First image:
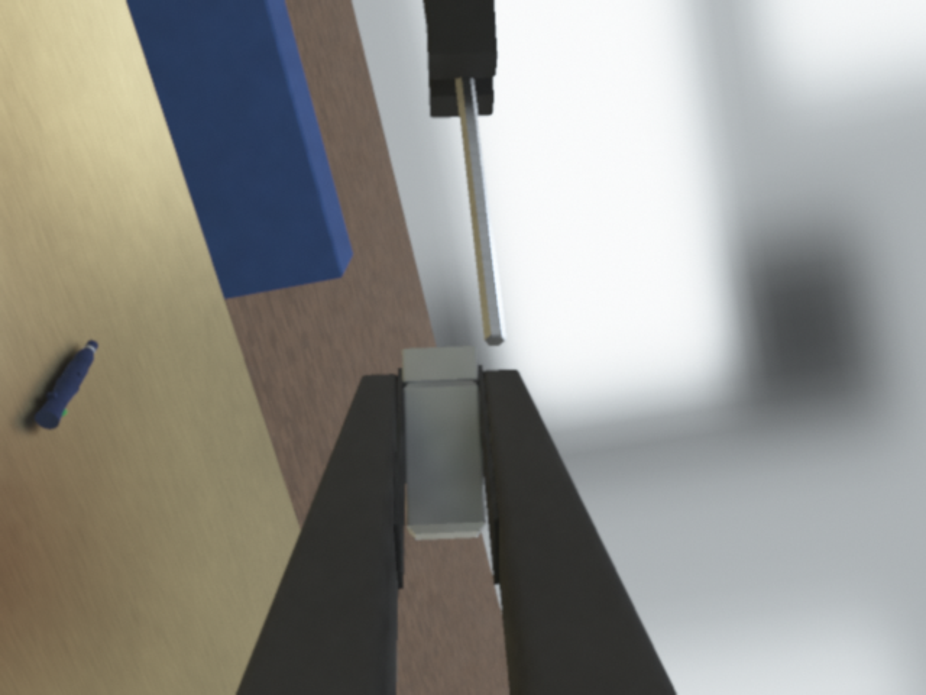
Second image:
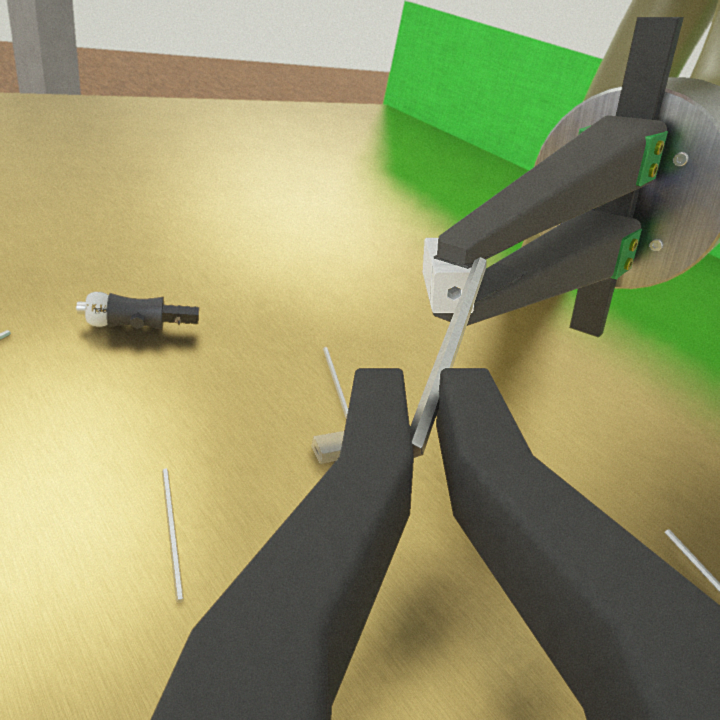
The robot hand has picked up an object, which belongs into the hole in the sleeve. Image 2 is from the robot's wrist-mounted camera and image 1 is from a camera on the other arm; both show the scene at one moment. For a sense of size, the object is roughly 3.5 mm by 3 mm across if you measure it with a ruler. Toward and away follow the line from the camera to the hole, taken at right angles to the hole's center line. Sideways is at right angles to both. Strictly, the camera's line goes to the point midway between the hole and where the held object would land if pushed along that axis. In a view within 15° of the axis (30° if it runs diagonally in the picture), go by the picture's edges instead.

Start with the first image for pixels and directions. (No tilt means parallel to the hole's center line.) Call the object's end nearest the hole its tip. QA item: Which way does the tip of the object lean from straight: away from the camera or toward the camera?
The tip leans 18.0° toward the camera.
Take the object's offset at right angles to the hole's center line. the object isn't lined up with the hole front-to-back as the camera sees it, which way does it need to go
back, away from the camera
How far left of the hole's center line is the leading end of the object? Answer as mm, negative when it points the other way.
-9.0
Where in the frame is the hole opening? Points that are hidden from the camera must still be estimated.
(439, 357)
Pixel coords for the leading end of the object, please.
(495, 341)
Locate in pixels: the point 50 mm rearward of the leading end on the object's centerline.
(469, 120)
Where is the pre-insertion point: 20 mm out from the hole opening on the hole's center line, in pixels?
(435, 242)
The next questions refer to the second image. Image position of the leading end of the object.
(480, 263)
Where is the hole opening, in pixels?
(454, 293)
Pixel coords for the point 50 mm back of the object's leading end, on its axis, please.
(443, 365)
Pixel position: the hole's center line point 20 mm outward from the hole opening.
(466, 328)
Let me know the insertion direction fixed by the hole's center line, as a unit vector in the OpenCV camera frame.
[0.00, -0.52, 0.85]
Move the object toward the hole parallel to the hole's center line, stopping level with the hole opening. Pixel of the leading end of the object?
(480, 262)
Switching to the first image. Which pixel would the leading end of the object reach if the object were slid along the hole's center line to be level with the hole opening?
(495, 344)
